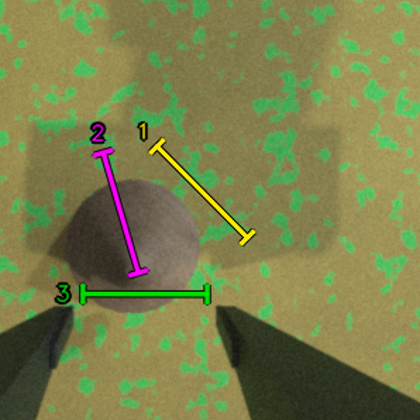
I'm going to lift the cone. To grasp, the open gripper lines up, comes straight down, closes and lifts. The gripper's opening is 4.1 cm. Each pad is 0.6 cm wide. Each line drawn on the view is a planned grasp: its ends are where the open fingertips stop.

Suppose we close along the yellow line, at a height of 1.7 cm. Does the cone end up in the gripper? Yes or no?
No
